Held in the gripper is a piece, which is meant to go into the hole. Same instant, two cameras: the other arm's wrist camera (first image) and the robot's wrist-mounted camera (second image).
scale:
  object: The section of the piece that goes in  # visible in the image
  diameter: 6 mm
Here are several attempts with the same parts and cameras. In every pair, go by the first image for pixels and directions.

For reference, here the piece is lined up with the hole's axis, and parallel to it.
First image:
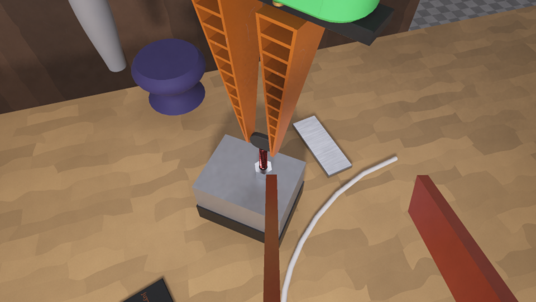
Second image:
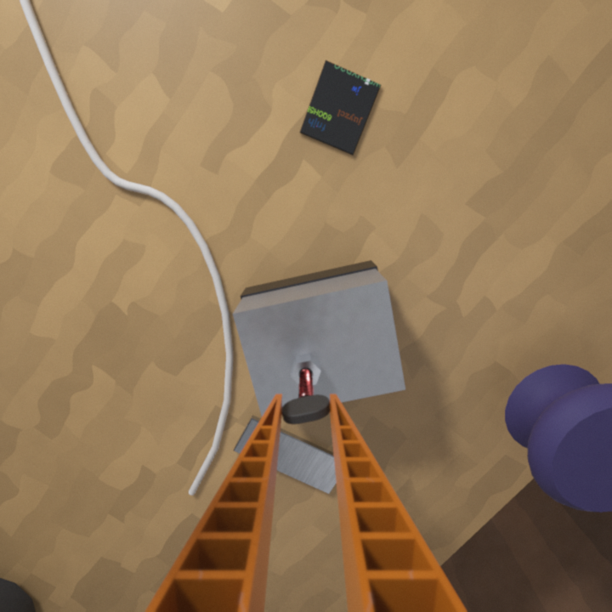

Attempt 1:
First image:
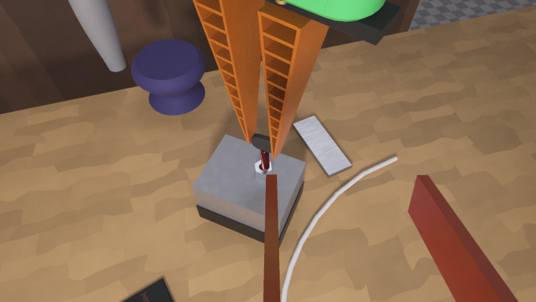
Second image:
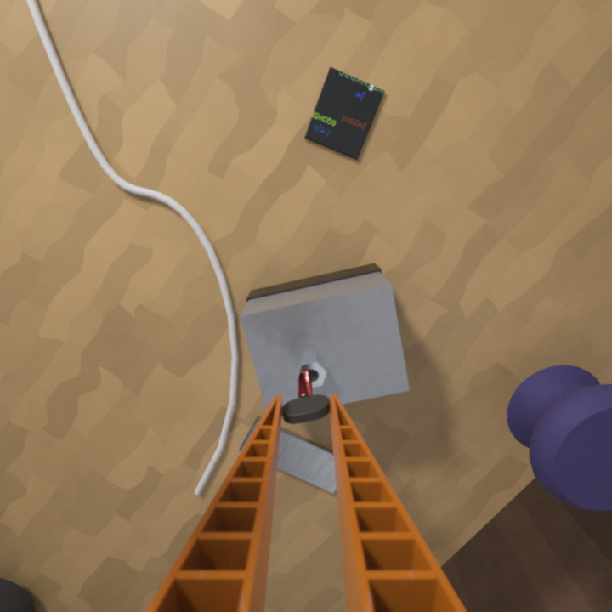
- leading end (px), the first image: (265, 166)

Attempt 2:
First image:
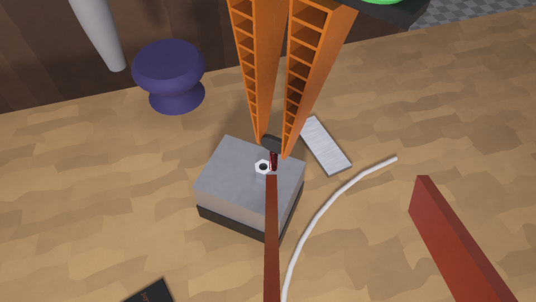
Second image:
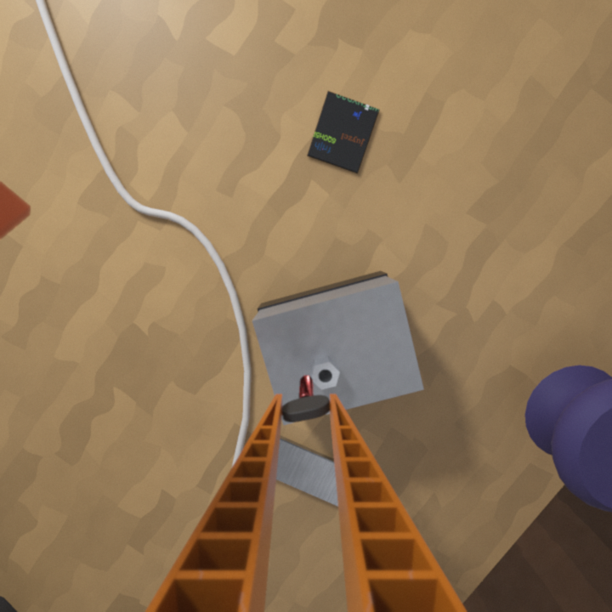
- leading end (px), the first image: (273, 168)
